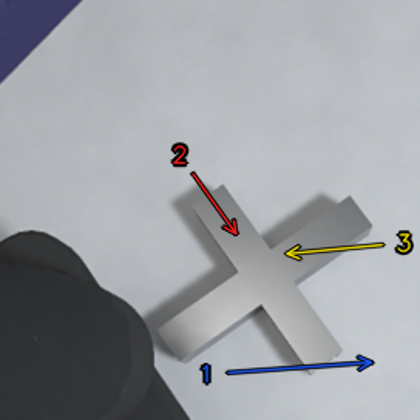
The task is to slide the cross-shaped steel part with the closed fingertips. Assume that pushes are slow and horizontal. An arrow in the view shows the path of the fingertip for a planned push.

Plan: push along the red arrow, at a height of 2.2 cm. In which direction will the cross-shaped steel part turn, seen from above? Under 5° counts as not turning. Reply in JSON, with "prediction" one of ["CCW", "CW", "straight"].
{"prediction": "straight"}
